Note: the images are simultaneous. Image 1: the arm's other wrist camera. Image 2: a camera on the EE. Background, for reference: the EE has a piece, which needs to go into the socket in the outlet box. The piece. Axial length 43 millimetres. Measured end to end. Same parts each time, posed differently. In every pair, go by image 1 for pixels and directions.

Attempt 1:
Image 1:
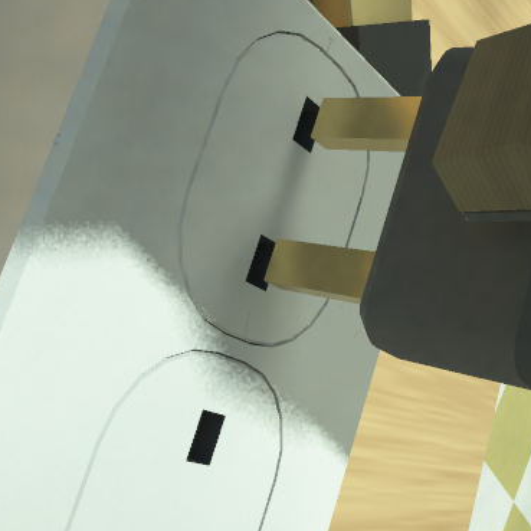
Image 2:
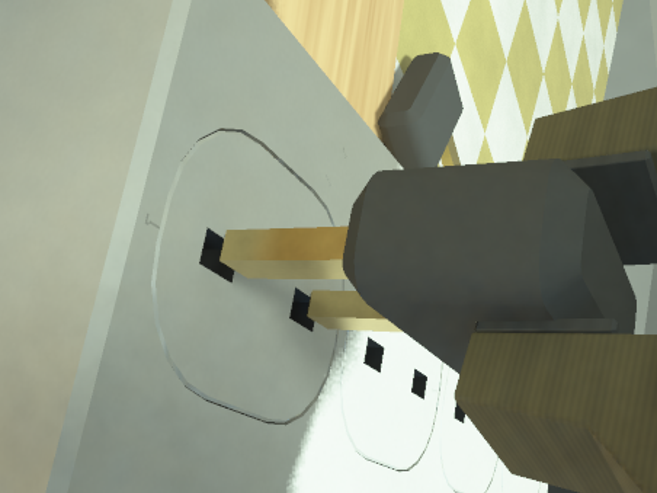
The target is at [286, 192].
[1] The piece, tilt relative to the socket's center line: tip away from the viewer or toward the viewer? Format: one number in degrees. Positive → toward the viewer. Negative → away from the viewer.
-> -0.2
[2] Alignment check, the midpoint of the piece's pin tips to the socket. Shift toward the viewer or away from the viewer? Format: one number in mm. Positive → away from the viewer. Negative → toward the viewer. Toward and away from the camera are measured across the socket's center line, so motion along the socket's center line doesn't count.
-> 0
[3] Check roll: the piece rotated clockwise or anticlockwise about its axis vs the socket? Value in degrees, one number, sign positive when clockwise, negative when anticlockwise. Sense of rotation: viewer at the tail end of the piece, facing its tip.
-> 0.0
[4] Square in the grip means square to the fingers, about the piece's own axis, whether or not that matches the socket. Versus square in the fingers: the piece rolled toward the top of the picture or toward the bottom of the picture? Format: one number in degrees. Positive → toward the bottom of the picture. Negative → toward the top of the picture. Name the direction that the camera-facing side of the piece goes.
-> 16.5

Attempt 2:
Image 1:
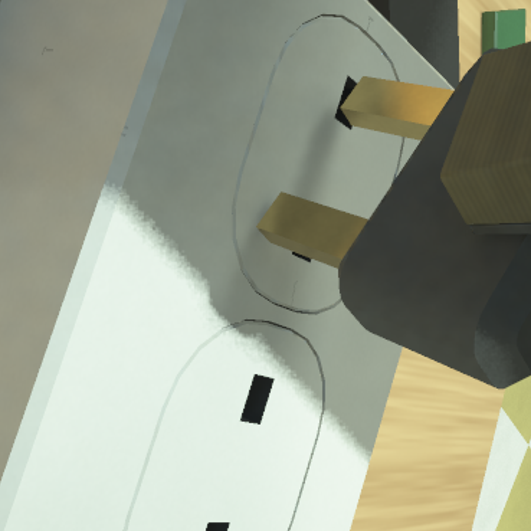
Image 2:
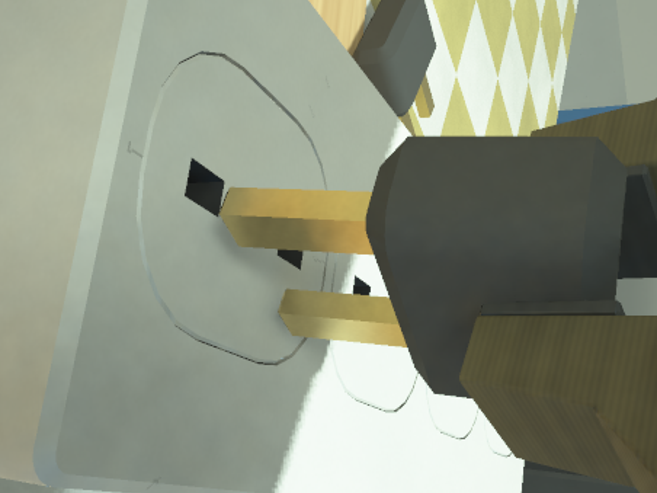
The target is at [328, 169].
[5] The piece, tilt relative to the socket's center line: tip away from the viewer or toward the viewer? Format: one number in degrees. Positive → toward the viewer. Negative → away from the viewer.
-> -3.7
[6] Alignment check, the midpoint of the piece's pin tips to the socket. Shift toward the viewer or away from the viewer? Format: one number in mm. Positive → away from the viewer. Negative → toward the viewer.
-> 6
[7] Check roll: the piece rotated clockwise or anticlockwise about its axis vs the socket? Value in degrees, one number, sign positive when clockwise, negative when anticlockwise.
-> 16.9
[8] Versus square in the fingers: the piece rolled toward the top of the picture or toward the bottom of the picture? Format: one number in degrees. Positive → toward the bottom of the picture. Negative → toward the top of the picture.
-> 2.6

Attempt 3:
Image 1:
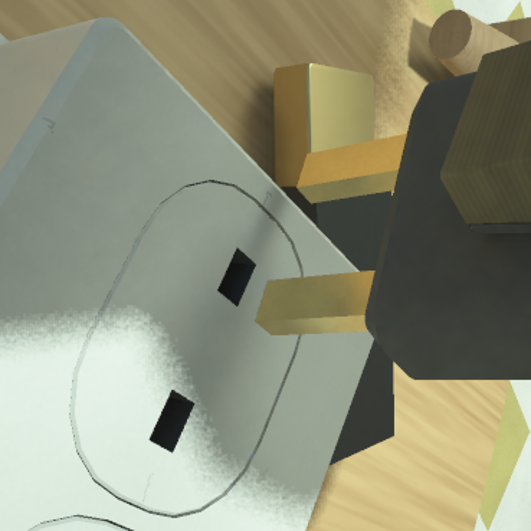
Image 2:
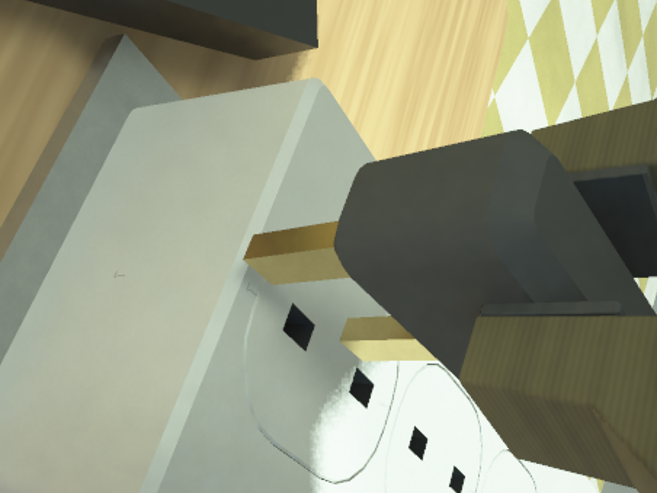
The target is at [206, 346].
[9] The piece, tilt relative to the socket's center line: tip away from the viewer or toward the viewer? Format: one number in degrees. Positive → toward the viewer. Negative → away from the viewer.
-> 3.8
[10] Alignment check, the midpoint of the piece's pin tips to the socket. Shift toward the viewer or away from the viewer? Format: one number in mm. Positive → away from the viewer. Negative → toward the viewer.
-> -8
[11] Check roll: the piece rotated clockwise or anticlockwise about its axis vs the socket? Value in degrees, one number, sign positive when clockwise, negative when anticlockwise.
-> 0.9
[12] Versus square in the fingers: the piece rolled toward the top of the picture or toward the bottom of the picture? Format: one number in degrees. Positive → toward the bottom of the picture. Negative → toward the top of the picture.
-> 3.8

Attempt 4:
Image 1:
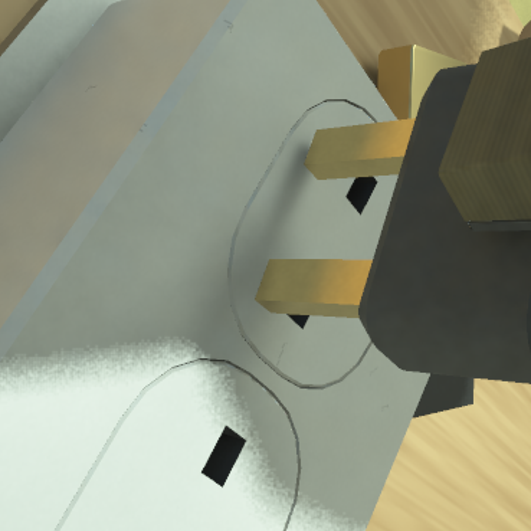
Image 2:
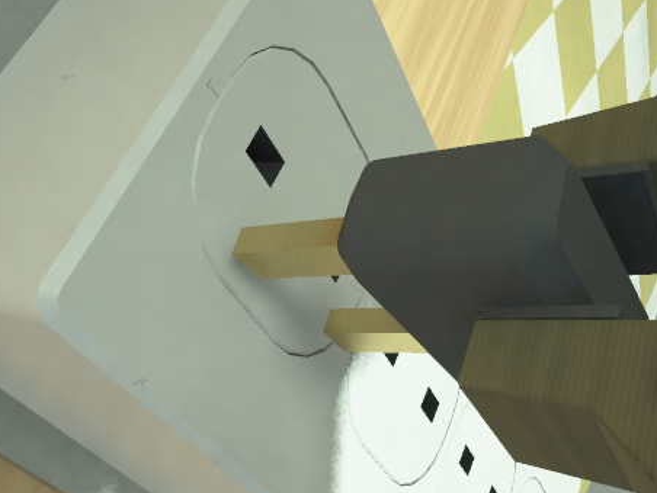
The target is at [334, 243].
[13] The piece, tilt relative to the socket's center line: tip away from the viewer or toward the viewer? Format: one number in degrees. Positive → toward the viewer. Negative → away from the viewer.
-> 6.7
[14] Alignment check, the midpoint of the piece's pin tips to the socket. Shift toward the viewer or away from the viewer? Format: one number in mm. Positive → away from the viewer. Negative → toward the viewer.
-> 12
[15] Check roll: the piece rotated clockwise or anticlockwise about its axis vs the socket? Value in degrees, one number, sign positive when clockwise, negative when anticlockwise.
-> -6.6
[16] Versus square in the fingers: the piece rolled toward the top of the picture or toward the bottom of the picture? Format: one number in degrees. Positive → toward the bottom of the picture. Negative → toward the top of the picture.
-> 6.6

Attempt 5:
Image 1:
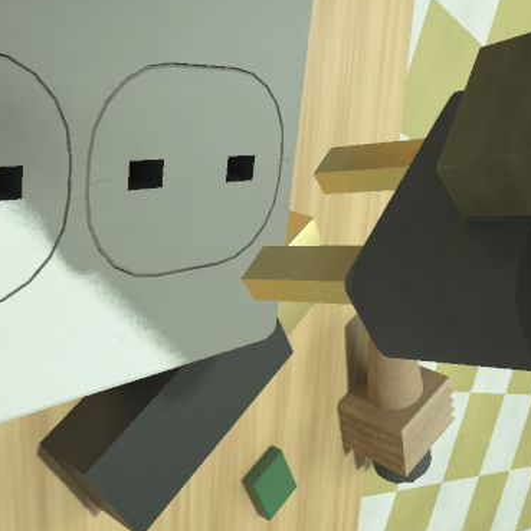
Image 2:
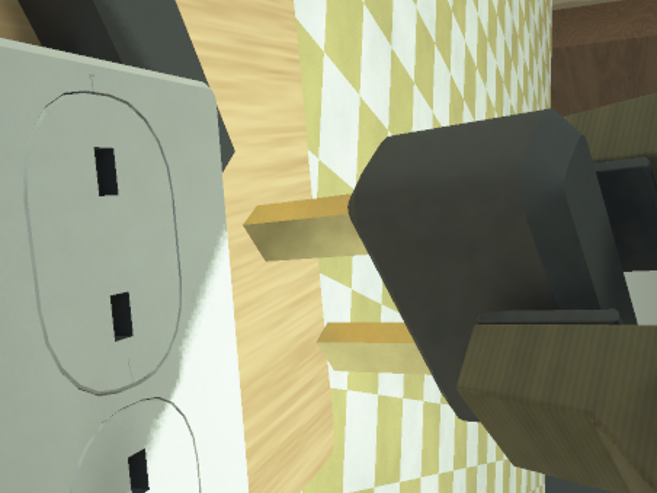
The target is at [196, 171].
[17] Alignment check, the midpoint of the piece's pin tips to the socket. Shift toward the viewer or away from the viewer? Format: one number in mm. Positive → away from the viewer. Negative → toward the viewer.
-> 8
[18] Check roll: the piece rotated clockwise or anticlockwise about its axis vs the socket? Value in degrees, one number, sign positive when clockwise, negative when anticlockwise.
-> -35.8
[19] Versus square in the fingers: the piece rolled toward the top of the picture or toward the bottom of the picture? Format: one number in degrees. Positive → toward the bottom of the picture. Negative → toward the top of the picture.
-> -10.2
